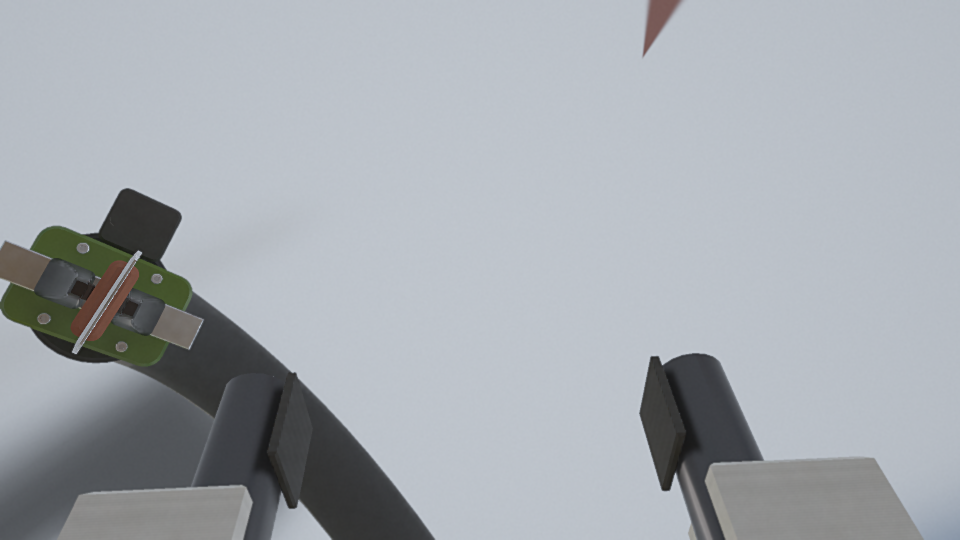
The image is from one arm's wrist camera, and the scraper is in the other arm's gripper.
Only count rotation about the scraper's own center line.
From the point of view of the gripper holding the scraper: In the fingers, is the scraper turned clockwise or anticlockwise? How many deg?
anticlockwise, 5°
